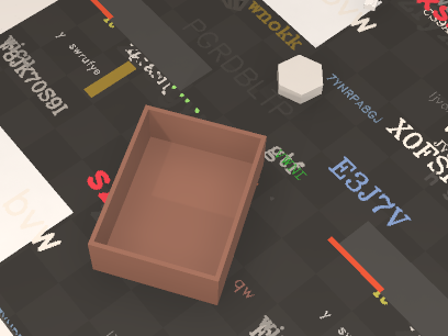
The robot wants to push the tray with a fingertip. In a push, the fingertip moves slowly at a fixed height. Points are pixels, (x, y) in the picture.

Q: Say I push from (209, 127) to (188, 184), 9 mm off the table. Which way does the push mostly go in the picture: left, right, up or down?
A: down

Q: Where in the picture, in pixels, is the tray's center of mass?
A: (180, 206)

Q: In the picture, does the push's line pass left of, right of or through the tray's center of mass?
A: Through it

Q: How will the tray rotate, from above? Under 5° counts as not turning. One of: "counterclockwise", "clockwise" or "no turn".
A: no turn
